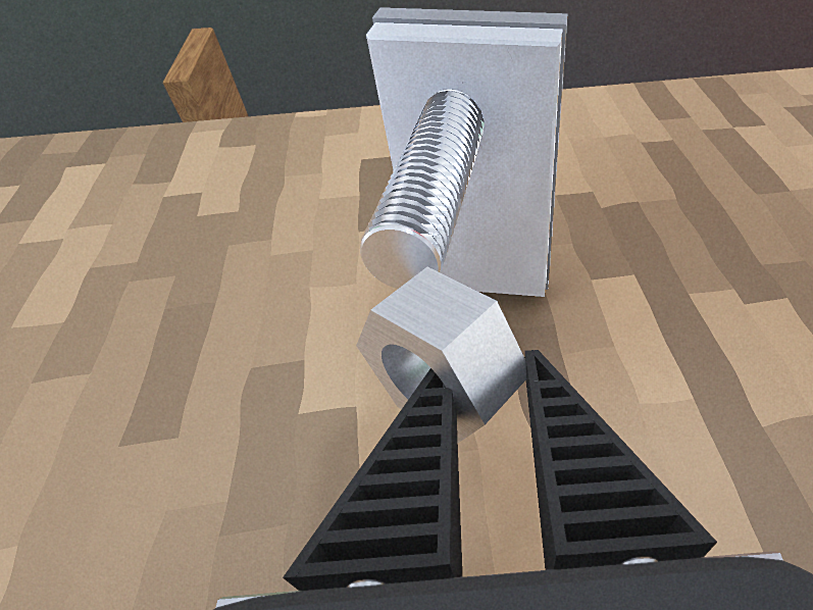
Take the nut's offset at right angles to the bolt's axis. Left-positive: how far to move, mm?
19.6 mm
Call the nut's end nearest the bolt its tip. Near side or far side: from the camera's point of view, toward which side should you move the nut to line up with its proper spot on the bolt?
Near side
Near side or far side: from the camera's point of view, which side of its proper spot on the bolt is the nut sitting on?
Far side
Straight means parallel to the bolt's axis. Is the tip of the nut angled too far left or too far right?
Too far right
